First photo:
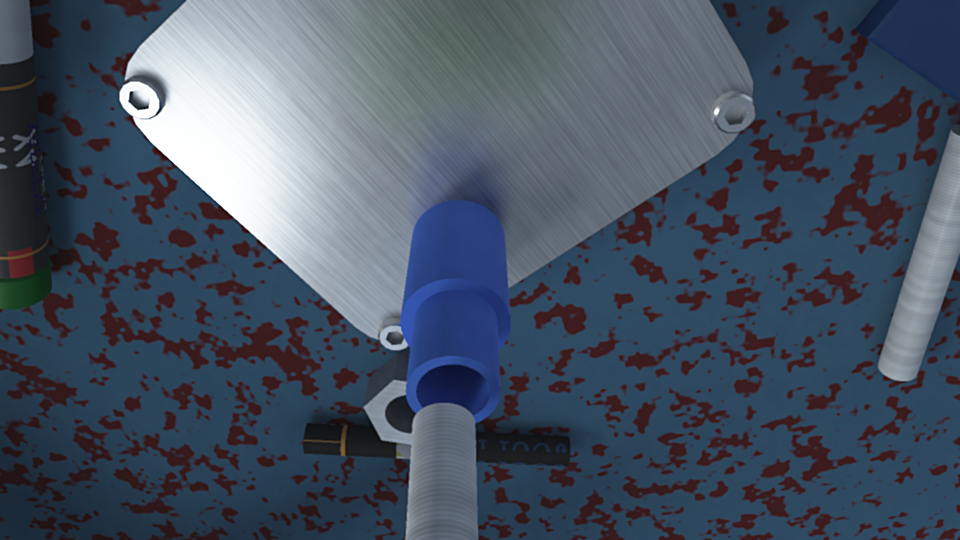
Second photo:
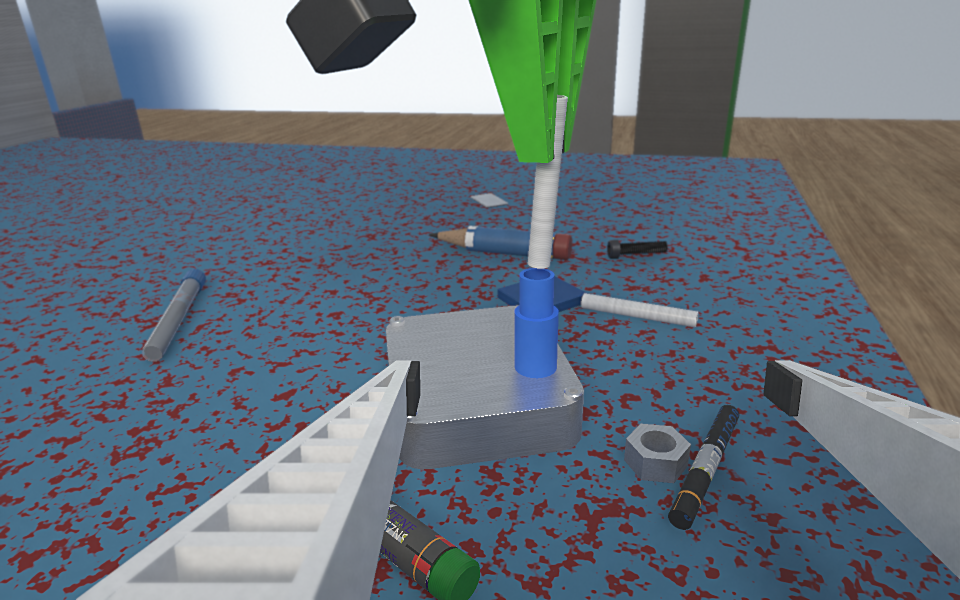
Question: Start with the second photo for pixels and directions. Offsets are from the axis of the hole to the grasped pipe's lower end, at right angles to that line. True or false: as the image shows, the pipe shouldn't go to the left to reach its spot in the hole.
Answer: False
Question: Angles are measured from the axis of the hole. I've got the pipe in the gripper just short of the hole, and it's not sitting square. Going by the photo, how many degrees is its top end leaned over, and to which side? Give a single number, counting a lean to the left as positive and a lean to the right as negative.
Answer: -4°
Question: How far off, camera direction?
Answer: 1 mm too close to the camera.
